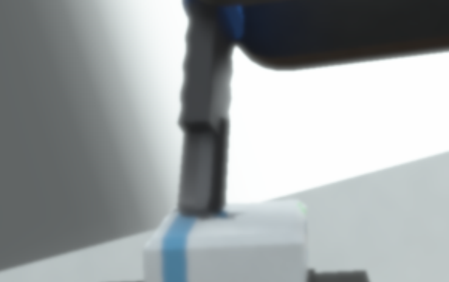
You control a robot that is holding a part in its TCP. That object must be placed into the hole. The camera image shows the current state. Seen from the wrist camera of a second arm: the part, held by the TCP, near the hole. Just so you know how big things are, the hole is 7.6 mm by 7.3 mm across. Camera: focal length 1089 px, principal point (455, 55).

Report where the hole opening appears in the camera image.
(218, 215)
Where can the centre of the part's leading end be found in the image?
(199, 213)
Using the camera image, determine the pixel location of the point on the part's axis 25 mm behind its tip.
(211, 35)
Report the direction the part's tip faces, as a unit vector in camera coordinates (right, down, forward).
[0.05, 0.88, -0.48]
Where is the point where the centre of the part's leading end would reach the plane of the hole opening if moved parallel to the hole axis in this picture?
(199, 225)
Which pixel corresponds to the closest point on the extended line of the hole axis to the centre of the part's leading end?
(218, 204)
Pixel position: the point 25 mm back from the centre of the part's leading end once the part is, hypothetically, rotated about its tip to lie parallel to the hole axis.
(192, 8)
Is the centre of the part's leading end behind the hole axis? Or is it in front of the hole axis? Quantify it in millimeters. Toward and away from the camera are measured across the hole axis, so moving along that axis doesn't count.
In front, 6 mm
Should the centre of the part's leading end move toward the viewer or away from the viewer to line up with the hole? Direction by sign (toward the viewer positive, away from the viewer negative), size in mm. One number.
-6
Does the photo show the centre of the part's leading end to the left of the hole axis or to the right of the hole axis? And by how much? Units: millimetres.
Left, 2 mm
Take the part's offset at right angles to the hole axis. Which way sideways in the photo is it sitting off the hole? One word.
left
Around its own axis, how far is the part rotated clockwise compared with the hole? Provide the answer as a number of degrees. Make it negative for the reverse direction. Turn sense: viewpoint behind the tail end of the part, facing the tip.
9.0
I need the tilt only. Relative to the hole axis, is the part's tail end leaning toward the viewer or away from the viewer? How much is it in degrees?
Away, 31.5°
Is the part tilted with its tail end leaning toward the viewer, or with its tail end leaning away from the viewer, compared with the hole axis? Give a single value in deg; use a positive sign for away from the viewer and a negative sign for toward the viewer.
31.5
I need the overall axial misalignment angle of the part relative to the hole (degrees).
31.9°
